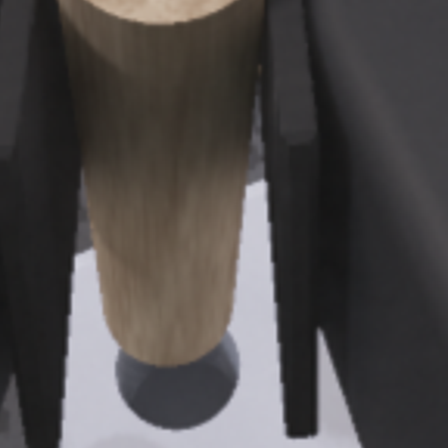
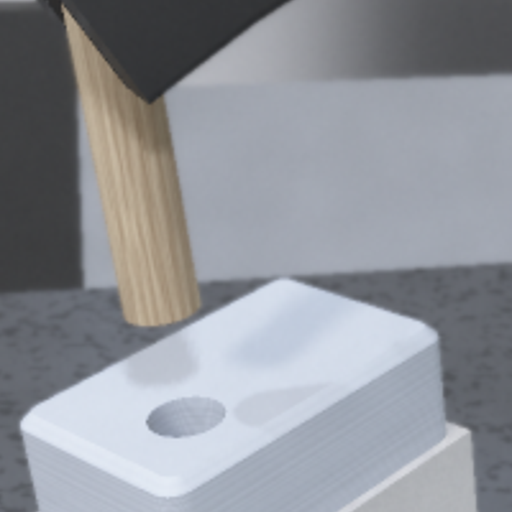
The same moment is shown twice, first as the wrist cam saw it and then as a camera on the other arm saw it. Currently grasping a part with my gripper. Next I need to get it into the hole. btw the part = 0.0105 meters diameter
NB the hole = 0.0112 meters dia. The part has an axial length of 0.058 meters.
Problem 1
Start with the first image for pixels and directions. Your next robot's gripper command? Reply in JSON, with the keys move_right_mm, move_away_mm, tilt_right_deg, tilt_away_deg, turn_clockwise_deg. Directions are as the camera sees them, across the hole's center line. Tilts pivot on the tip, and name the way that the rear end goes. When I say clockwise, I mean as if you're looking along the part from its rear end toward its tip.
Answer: {"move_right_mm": -0.1, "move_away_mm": -0.8, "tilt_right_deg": -3, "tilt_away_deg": 0, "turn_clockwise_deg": 0}
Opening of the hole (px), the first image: (177, 367)
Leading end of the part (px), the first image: (168, 301)
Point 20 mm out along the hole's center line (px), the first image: (166, 300)
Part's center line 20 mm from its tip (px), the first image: (166, 212)
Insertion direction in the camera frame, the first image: [-0.03, 0.49, 0.87]
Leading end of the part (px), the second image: (162, 309)
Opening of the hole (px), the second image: (186, 416)
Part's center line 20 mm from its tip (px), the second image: (136, 169)
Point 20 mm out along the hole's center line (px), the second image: (164, 288)
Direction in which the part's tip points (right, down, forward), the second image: [0.13, 0.91, 0.40]
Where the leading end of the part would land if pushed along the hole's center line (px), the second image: (180, 418)
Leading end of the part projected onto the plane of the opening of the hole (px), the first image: (177, 358)
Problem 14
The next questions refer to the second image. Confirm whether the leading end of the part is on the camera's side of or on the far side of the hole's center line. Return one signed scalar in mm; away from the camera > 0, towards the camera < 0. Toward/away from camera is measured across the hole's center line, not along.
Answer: 0
